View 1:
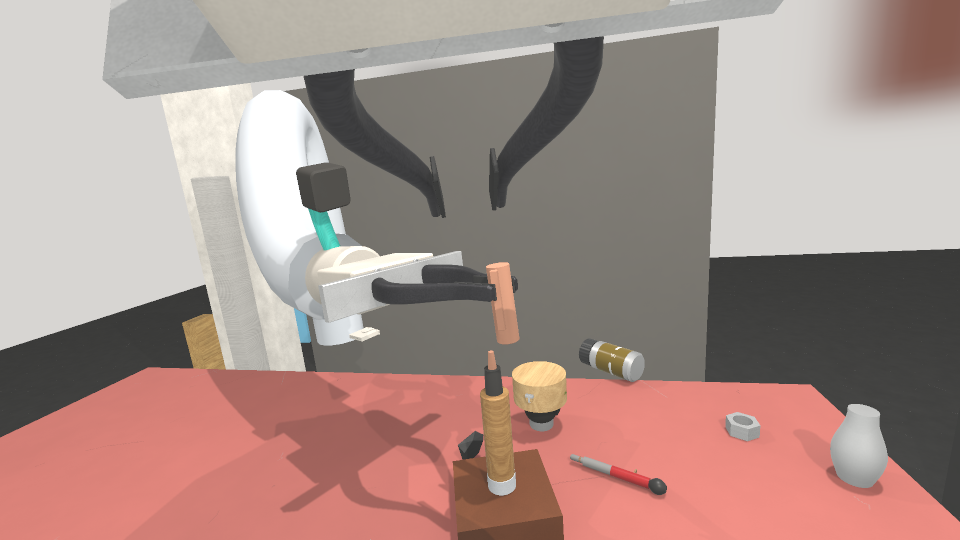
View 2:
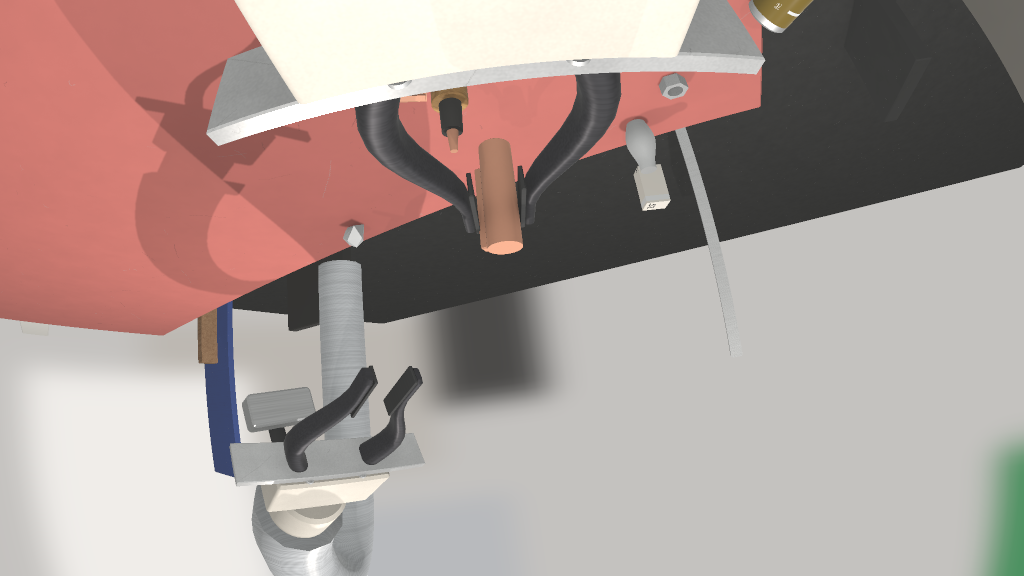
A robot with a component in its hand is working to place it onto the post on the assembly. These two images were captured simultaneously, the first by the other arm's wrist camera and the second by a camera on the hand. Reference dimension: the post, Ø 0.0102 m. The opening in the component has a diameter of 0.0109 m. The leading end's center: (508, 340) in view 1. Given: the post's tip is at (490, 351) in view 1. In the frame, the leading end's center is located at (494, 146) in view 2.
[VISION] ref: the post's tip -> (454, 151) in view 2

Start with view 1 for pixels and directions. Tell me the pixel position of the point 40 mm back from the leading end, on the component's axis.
(498, 274)
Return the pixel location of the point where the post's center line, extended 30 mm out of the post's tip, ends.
(486, 300)
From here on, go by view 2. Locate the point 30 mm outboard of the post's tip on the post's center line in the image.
(460, 216)
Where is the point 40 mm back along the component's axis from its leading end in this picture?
(503, 234)
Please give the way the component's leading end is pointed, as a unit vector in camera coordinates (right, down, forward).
[-0.11, -0.96, 0.27]
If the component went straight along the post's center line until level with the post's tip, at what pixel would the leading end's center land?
(494, 145)
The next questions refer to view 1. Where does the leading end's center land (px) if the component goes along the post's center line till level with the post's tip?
(508, 341)
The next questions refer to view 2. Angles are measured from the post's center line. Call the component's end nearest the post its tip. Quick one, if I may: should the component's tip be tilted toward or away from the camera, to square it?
Toward
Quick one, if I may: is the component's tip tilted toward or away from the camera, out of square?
Away
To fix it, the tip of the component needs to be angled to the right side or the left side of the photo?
It needs to be angled to the left side.
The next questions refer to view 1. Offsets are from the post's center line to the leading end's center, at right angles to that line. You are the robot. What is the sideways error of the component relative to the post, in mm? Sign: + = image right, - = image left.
+10.5 mm
